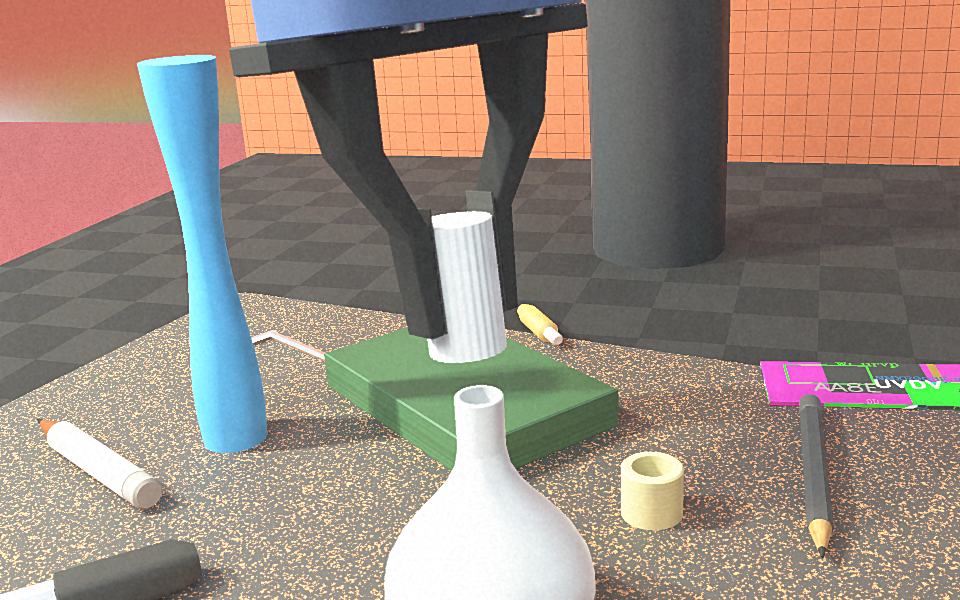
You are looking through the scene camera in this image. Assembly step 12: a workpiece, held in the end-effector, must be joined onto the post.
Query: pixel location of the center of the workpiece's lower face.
[468, 349]
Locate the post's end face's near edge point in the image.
[479, 406]
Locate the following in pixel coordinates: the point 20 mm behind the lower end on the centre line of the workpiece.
[457, 269]
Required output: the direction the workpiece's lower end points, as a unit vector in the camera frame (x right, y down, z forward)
[0.12, 0.96, 0.27]
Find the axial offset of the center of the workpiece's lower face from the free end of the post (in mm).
13.9
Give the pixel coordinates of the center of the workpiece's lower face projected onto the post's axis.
[475, 344]
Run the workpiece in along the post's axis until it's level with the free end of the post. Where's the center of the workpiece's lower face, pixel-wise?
[471, 401]
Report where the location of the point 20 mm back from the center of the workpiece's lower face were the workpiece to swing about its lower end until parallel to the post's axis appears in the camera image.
[463, 271]
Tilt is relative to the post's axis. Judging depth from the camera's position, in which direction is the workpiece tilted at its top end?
Away from the camera's position
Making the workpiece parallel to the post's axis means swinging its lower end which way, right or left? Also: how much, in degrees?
3.8° left
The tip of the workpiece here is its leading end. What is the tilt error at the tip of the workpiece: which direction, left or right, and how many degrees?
Right, 3.8°
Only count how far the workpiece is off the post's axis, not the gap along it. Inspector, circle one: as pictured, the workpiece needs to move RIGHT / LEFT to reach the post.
Right
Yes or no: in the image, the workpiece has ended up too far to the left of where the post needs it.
Yes
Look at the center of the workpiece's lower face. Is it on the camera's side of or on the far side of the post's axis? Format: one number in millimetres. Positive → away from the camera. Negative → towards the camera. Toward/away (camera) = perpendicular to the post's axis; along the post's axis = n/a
-2.8
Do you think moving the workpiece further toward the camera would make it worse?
Yes
